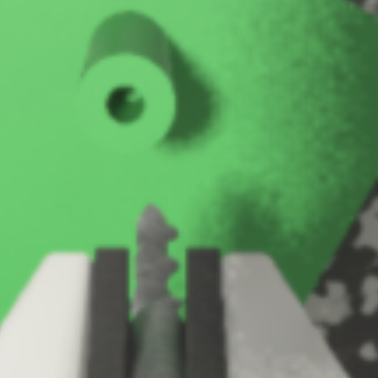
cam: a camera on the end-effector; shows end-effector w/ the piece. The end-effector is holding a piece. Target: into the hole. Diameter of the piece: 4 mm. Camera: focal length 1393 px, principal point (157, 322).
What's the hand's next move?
Shift the piece 3.3 mm to the left and 6.5 mm toward the top of the picture. Then guide it straight in.
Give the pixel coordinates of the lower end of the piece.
(157, 222)
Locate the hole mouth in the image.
(125, 104)
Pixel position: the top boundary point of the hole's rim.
(125, 84)
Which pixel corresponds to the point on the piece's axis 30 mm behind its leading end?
(157, 334)
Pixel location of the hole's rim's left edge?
(105, 104)
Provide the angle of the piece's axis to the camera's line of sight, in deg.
16°
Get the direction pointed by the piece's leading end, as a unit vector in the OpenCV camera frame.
[0.00, -0.34, 0.94]
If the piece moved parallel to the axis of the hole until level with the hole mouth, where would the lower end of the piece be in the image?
(155, 163)
